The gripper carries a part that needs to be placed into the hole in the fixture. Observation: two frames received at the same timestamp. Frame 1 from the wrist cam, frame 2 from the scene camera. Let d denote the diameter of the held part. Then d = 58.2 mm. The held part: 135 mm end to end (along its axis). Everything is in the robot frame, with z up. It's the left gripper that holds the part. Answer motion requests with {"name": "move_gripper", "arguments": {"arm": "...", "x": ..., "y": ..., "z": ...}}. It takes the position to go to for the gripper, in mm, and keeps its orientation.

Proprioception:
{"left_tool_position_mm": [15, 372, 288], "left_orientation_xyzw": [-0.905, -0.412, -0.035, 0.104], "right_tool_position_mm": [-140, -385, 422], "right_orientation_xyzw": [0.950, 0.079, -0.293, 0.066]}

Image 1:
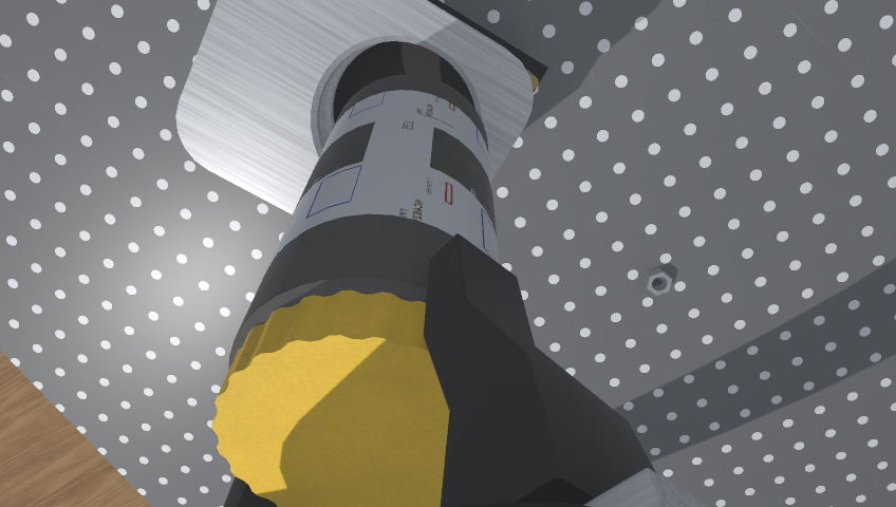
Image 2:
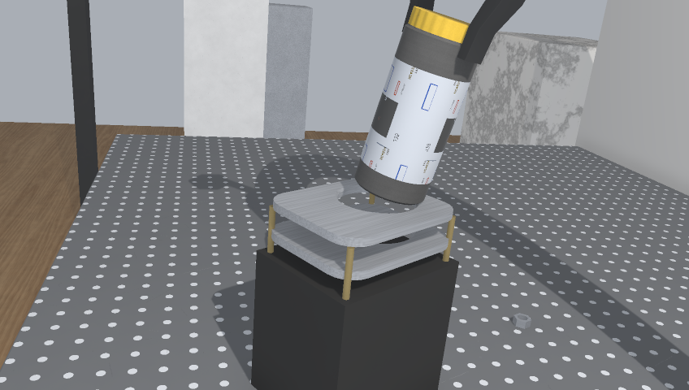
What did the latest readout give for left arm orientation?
[-0.905, -0.412, -0.035, 0.104]
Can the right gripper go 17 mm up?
{"name": "move_gripper", "arguments": {"arm": "right", "x": -140, "y": -385, "z": 439}}
